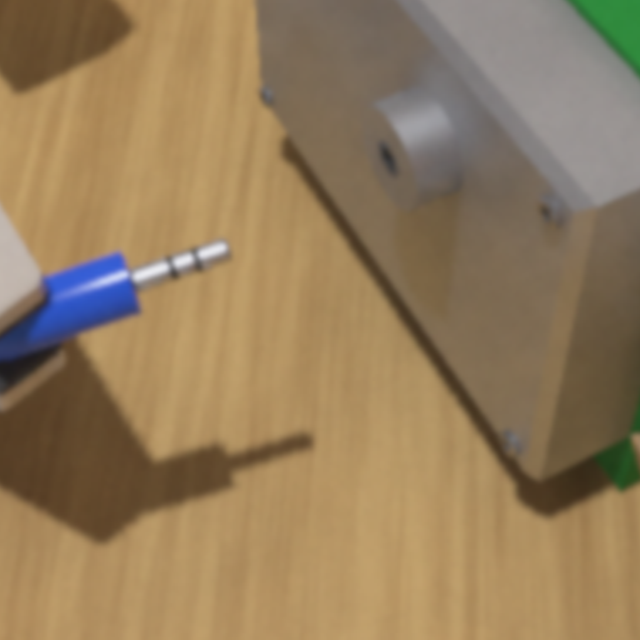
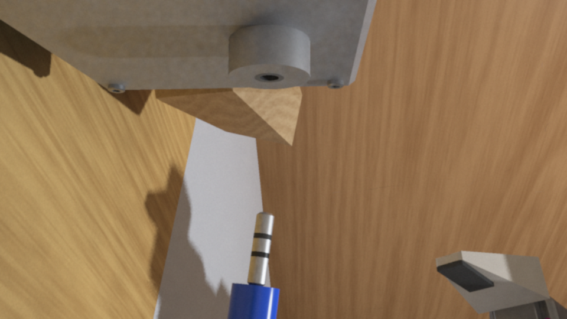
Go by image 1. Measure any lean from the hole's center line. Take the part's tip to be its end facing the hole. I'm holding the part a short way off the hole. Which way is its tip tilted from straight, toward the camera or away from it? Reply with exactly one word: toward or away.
toward

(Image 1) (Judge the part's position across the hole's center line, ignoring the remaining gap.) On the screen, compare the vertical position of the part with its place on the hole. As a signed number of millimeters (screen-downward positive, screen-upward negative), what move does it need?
-3 mm

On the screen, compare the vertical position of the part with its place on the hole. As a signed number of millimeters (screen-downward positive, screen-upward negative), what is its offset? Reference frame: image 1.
+3 mm

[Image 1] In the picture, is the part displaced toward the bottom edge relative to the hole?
Yes

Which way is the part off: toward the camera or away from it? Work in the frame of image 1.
Toward the camera, 1 mm.

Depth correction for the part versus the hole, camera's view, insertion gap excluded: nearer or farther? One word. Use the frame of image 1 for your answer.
farther

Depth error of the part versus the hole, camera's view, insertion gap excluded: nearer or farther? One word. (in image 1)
nearer

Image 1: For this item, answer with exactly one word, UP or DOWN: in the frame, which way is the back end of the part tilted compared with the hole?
UP
